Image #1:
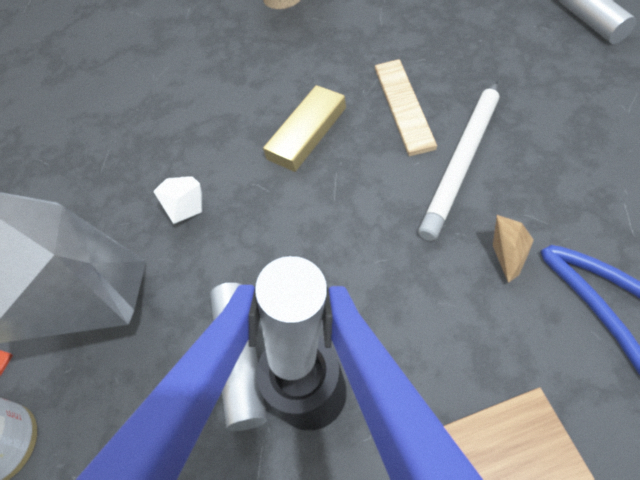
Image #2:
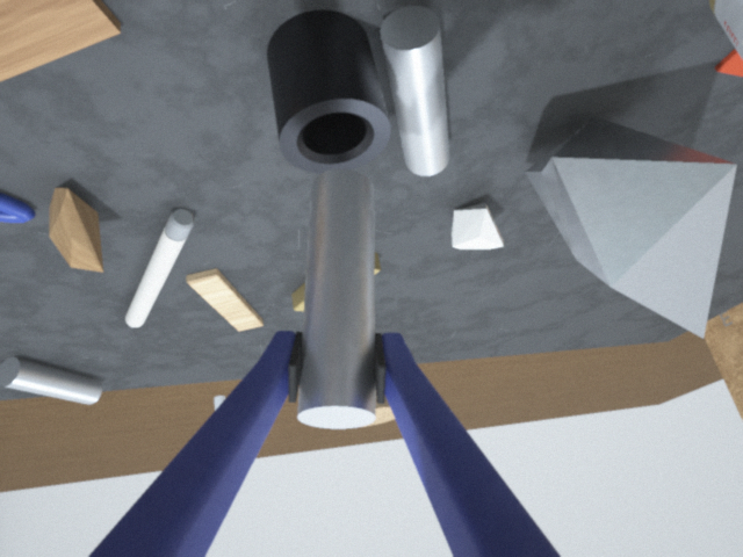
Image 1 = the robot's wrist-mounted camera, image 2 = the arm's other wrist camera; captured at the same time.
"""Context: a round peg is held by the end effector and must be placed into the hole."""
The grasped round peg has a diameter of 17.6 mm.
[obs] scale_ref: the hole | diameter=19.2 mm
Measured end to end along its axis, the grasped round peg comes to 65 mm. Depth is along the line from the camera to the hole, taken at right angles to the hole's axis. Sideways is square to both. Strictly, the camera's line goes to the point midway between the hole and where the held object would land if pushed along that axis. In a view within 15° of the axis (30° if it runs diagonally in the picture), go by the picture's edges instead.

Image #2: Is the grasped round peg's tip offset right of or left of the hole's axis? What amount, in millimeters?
0.8 mm left

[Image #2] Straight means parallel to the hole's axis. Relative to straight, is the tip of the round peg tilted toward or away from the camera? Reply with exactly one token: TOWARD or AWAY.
AWAY

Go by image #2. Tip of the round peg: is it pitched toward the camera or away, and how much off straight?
Away, 5°

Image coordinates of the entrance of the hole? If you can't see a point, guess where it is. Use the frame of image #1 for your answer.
(297, 370)

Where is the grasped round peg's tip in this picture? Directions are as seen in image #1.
(291, 355)

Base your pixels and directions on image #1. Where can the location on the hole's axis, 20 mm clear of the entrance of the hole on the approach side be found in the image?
(288, 354)

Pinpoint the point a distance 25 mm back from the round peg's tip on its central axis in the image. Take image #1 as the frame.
(291, 335)

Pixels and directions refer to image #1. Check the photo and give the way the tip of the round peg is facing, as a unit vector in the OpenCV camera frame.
[-0.05, 0.46, 0.89]

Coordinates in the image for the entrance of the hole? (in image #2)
(335, 139)

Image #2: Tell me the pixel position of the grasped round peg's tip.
(342, 189)

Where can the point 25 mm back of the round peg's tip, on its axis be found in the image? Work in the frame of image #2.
(340, 265)

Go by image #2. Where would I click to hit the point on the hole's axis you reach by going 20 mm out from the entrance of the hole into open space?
(346, 195)

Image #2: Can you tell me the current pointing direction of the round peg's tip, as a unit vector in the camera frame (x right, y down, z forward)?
[0.00, -0.87, 0.49]

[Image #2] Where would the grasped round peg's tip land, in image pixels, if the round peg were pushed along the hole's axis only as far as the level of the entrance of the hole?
(333, 140)

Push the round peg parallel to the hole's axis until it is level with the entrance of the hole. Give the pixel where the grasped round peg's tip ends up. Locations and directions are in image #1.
(299, 369)

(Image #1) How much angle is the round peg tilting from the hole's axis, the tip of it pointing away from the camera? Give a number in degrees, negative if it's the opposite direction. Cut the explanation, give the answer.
8

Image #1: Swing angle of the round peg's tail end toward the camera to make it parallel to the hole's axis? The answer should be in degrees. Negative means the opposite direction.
-8

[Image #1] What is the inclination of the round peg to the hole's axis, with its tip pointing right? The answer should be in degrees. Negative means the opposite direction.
-7

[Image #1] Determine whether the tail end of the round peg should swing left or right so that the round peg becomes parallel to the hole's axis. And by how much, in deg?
7° left
